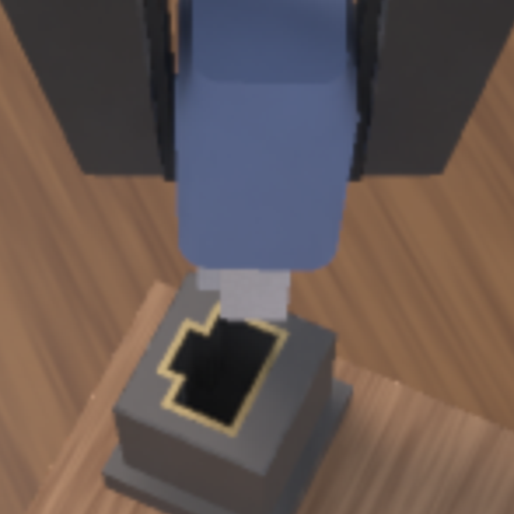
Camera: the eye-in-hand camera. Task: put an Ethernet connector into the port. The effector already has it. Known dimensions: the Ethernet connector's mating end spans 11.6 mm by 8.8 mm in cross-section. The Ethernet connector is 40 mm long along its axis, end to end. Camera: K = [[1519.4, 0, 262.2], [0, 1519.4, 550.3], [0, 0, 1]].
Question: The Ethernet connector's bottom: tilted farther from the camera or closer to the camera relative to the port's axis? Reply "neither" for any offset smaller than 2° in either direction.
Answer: neither
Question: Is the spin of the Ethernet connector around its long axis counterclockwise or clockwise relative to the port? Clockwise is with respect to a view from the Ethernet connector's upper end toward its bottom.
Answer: counterclockwise
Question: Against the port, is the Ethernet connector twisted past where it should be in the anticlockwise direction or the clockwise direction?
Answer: anticlockwise
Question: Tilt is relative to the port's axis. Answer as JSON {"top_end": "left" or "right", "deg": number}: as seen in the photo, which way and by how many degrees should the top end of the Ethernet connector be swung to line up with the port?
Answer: {"top_end": "left", "deg": 2}
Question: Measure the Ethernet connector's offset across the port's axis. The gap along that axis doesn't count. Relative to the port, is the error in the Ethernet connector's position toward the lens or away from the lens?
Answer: Away from the lens
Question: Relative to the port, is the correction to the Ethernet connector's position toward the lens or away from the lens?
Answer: Toward the lens
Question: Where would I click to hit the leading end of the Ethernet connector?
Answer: [252, 269]
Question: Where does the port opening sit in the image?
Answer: [225, 369]
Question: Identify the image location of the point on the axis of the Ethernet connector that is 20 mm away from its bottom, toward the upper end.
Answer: [260, 154]
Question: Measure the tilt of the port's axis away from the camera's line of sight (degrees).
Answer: 26
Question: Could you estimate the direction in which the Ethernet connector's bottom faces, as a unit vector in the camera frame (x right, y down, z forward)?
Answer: [-0.04, 0.34, 0.94]
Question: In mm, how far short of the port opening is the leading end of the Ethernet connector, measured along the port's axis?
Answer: 13.0 mm
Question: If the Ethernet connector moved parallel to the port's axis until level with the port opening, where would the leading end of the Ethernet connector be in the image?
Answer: [253, 329]
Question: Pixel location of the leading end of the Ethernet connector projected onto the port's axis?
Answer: [222, 311]
